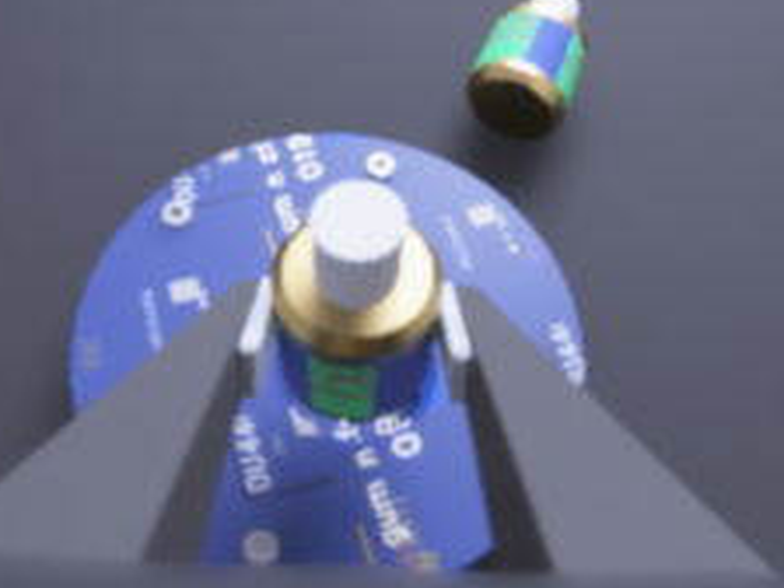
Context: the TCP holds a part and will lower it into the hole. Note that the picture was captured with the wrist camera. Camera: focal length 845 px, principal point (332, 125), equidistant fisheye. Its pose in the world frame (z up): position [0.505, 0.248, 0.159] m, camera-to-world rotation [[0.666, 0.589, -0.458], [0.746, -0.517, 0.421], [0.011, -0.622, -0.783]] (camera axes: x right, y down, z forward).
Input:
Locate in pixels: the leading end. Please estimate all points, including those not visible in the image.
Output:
(354, 359)

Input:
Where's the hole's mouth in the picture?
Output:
(355, 370)

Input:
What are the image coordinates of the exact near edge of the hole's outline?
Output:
(348, 437)

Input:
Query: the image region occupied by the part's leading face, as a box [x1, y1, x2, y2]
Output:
[293, 306, 416, 415]

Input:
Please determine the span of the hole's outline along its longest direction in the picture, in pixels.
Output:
142

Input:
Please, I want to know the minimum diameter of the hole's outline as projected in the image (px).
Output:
129

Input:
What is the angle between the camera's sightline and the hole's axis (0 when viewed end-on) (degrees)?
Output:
22

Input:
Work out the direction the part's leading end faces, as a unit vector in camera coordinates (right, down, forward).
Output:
[0.01, 0.67, 0.75]

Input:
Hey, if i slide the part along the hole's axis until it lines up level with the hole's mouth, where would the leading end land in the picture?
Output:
(351, 394)

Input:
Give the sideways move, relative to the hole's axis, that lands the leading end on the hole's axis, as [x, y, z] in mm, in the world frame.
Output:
[-2.9, 3.5, 0.0]

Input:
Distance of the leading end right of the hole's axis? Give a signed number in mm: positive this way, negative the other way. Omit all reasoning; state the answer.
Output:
-0.3

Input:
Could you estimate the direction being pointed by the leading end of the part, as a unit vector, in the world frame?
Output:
[0.06, -0.02, -1.00]

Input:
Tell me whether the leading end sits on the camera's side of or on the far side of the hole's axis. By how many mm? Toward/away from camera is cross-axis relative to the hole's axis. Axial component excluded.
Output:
4.6 mm to the camera's side

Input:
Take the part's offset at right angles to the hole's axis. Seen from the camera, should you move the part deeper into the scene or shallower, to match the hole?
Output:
Deeper

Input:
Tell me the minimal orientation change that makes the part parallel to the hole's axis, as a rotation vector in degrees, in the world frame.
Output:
[1, 3, 0]

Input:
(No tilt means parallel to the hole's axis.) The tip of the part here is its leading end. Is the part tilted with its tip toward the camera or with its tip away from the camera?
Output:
It's tilted 3° with its tip toward the camera.

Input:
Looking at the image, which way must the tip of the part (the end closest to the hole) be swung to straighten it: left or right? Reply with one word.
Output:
left

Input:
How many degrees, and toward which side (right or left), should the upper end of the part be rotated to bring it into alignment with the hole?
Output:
2° to the right

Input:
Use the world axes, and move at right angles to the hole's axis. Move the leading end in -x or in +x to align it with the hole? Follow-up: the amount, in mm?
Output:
2.9 mm -x

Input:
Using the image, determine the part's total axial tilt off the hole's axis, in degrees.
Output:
3
